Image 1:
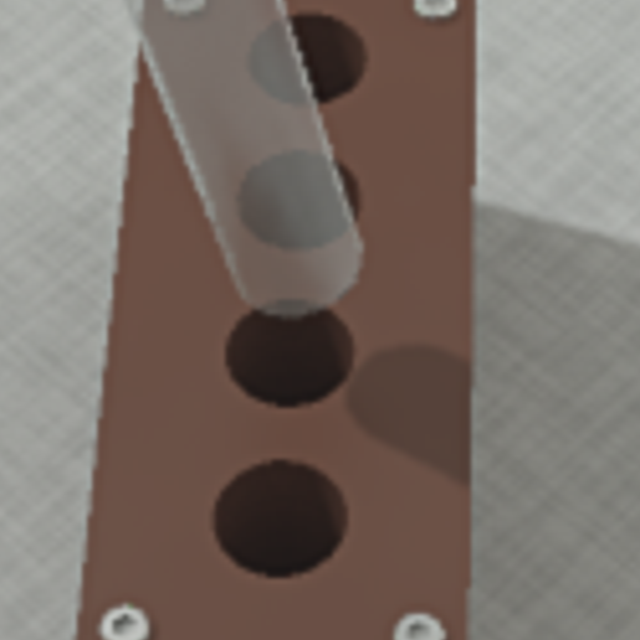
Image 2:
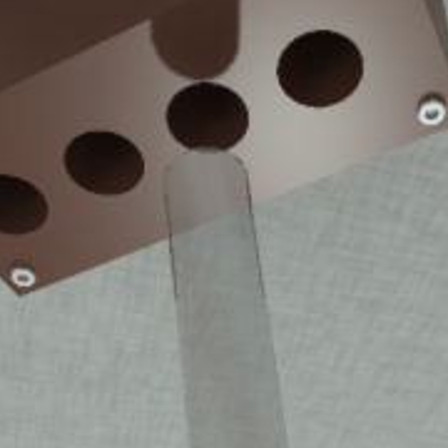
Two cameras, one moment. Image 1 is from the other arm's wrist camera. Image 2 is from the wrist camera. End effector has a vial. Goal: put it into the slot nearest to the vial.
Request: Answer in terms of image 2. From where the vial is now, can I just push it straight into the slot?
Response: No. Swing the vial's back end 6 deg left and 8 deg to the near side, pivoting on its tip. Move the vial 2 mm to the far side. Then push it straight in.
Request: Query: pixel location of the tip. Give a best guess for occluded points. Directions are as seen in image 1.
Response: (299, 266)
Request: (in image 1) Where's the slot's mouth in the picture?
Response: (290, 352)
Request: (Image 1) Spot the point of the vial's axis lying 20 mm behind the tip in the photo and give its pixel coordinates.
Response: (260, 160)
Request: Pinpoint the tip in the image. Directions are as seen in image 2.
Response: (204, 175)
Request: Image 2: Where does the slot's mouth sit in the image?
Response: (207, 119)
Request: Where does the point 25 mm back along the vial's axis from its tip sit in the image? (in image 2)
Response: (219, 293)
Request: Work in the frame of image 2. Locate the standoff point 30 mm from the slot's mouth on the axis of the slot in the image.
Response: (205, 232)
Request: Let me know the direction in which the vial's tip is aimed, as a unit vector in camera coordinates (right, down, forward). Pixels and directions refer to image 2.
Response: [-0.13, -0.89, 0.44]
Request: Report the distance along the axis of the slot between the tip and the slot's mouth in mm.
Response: 18 mm
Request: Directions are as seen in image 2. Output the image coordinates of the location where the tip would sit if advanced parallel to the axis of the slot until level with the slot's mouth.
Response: (206, 110)
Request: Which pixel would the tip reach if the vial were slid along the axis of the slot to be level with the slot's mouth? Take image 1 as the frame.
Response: (304, 357)
